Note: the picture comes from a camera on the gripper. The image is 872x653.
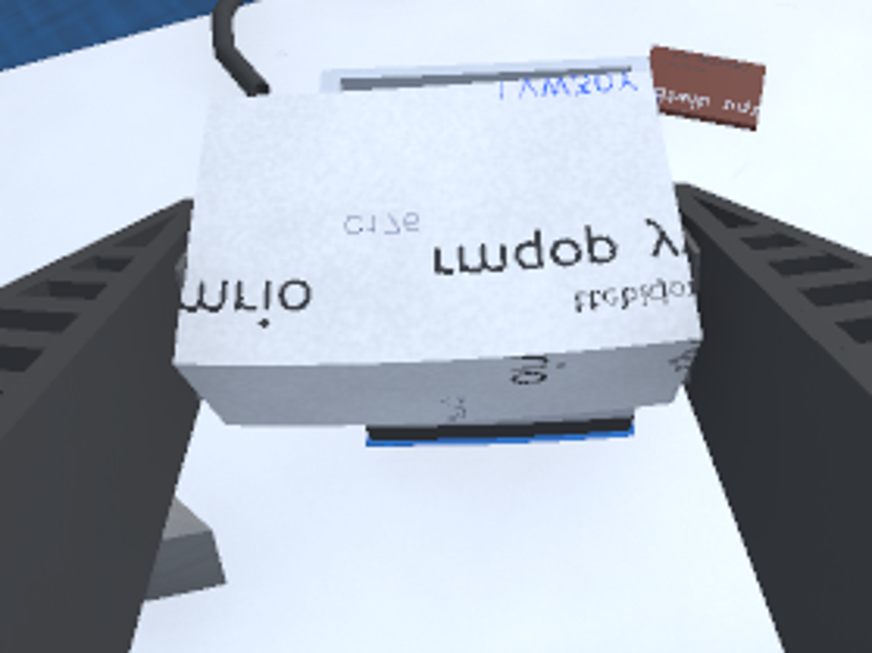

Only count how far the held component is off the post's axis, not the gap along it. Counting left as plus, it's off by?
7.2 mm
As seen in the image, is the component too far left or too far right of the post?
Too far left
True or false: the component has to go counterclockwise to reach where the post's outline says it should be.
False.
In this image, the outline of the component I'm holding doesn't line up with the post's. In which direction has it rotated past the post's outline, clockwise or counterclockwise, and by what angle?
Counterclockwise, 2°.
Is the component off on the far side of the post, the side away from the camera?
No
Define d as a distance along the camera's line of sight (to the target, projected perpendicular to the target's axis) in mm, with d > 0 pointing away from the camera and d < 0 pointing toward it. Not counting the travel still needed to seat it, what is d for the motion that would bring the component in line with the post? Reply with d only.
20.3
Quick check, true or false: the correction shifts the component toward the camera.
False
